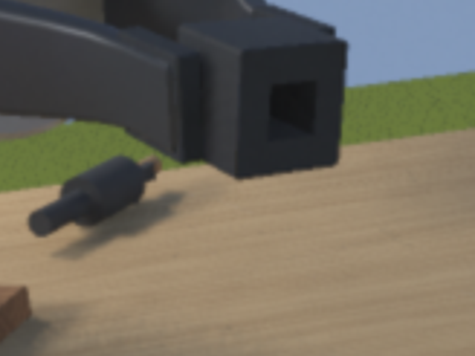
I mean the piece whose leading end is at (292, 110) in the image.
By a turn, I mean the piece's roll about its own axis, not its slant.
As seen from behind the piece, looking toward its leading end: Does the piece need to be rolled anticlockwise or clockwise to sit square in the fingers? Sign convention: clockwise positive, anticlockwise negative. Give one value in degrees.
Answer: 4.6
